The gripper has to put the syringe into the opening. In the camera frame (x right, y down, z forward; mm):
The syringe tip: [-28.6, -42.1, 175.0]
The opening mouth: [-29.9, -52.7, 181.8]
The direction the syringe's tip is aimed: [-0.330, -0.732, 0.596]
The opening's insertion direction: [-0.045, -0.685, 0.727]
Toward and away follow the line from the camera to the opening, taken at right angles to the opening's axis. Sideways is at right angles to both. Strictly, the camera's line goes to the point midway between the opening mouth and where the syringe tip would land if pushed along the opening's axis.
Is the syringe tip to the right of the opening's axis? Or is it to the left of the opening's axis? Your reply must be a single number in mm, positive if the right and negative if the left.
1.4
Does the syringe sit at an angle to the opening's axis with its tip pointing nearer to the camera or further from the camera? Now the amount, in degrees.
3.0° nearer
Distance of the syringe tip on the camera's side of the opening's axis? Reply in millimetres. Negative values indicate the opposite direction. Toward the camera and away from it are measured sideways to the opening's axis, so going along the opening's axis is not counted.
-2.8
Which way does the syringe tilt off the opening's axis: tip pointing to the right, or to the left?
left
